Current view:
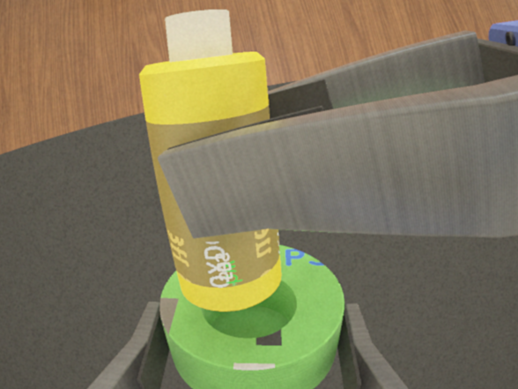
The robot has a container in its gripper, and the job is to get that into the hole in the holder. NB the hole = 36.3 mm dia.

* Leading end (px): (231, 282)
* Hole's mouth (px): (248, 302)
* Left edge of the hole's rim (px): (201, 304)
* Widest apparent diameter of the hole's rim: 96 px
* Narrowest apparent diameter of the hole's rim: 66 px
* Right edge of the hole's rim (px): (296, 298)
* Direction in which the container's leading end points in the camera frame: [0.07, 0.92, 0.39]
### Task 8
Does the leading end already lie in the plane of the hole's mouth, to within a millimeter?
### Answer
No
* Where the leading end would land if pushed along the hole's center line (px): (234, 314)
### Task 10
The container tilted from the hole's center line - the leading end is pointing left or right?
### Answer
Right
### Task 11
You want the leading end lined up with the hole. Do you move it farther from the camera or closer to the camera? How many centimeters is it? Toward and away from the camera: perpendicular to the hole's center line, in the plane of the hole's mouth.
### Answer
Farther, 0.62 cm
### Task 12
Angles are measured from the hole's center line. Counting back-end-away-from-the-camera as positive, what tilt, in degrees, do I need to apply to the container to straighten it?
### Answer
-4 degrees
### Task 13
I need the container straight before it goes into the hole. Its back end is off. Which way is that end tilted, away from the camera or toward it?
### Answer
Away from the camera.
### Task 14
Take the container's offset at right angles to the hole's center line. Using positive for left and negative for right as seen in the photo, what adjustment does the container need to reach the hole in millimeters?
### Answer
-5.7 mm
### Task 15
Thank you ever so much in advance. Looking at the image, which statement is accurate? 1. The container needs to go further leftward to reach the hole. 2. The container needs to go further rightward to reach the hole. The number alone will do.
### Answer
2
